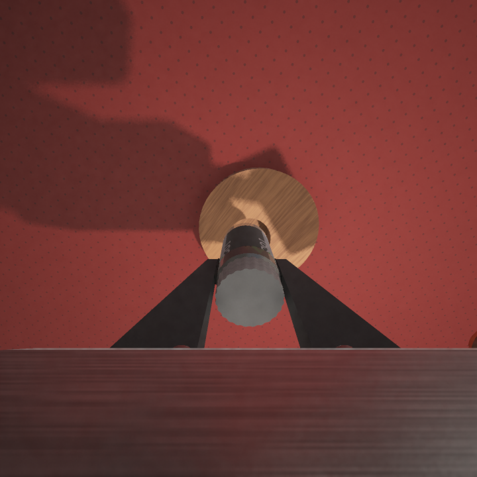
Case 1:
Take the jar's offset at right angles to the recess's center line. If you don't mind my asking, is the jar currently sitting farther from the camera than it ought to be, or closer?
closer

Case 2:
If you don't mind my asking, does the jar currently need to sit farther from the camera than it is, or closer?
farther

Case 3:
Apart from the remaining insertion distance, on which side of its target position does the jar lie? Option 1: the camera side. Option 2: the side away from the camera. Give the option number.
1

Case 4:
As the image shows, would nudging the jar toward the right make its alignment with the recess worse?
No

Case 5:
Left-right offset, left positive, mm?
3.4 mm

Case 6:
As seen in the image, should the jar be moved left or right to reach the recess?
Right
